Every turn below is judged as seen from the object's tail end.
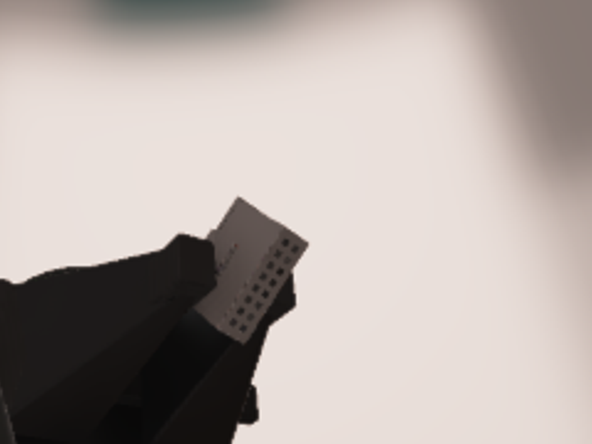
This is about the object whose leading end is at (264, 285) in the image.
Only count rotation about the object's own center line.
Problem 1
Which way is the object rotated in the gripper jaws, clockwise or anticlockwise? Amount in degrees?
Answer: Anticlockwise, 16°
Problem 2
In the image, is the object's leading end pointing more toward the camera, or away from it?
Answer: Toward
